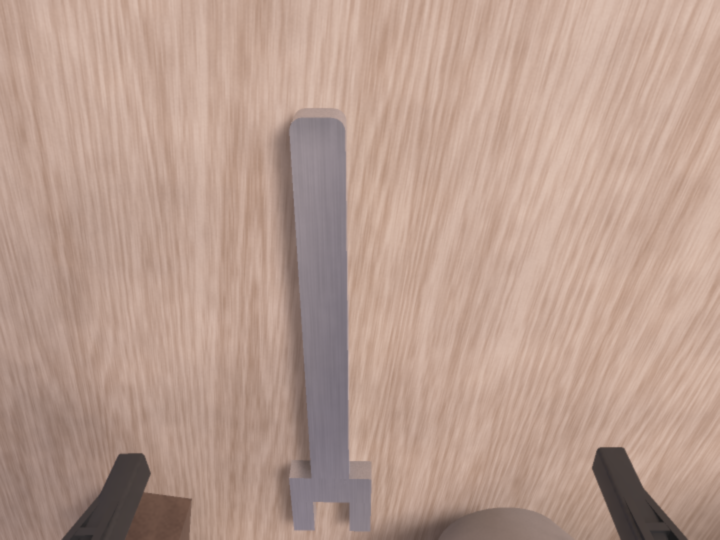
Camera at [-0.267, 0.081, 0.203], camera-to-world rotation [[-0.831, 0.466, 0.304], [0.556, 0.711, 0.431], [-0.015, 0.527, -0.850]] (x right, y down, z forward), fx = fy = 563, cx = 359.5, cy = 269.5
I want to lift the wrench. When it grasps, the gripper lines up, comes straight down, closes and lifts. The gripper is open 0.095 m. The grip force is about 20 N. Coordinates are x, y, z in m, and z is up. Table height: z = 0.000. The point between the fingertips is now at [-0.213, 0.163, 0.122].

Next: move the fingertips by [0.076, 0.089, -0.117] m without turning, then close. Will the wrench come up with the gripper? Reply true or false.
true
